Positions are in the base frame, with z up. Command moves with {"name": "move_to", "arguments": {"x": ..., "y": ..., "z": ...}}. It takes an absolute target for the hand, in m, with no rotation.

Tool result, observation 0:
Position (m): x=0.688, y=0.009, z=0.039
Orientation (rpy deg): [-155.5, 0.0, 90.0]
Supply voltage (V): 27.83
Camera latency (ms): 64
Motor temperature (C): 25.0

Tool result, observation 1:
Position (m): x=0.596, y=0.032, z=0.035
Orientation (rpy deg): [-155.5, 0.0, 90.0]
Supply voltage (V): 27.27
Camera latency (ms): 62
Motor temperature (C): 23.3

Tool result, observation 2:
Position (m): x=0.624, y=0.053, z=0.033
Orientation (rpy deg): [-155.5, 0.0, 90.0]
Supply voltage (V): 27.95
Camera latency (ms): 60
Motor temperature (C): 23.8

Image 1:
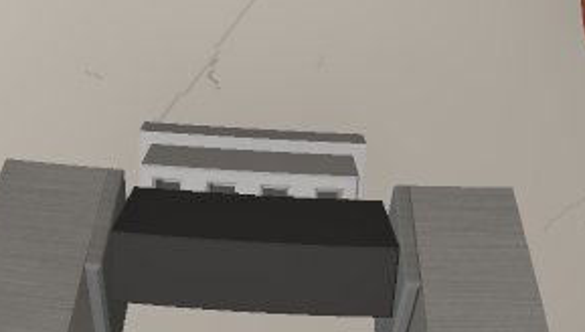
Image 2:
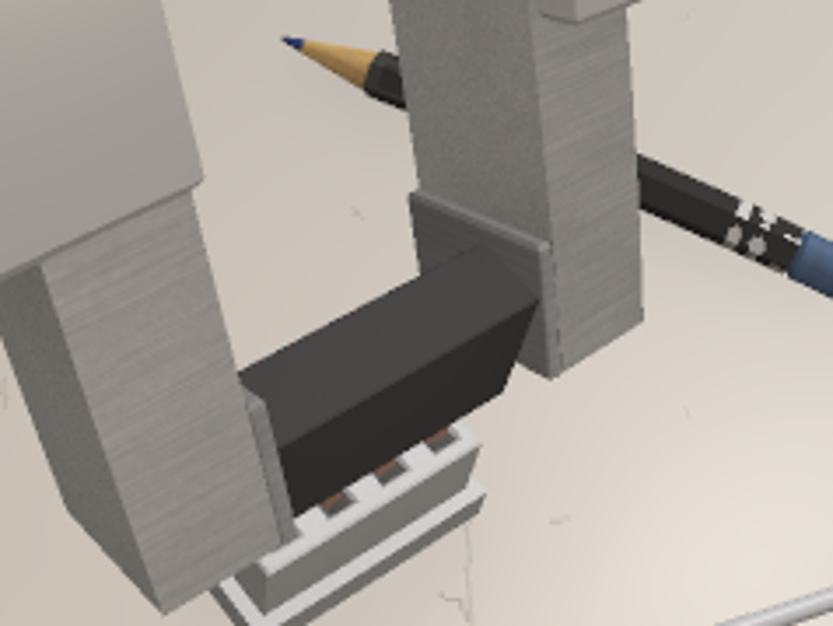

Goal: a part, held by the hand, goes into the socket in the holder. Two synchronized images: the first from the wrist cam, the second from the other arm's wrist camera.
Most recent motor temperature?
23.8 C
